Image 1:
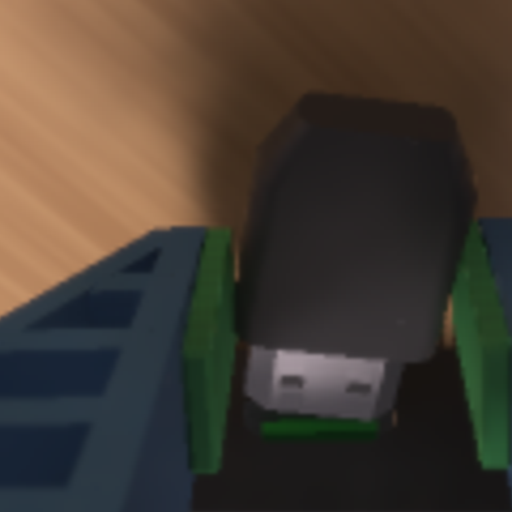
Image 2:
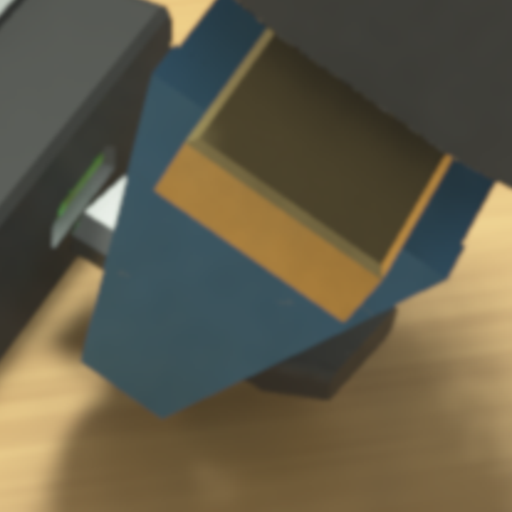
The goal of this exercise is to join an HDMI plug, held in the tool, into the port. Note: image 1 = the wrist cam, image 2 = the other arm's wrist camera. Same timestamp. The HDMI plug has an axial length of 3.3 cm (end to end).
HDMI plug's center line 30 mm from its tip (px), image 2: (339, 340)

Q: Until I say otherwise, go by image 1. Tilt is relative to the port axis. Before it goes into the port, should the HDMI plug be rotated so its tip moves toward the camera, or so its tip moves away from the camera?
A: It should be rotated so its tip moves away from the camera.

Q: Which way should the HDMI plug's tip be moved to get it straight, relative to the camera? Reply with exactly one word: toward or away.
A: away
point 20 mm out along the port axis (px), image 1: (311, 269)
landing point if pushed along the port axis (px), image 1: (319, 420)
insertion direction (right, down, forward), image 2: [-0.89, -0.37, 0.27]
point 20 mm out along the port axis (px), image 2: (251, 254)
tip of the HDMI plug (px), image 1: (318, 399)

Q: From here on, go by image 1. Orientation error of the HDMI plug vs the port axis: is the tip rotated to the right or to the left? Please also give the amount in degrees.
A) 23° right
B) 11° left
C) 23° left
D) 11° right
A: B

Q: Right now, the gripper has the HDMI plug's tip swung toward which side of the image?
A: Left
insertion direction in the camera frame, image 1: [0.06, 0.78, 0.62]
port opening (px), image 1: (319, 420)
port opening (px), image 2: (84, 190)
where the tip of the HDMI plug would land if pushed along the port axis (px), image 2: (84, 190)

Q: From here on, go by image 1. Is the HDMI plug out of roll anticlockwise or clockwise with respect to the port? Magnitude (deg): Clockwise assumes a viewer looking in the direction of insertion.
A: anticlockwise, 1°
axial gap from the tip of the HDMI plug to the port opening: 3.1 mm
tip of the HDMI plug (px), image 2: (110, 200)
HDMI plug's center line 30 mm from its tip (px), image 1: (372, 144)
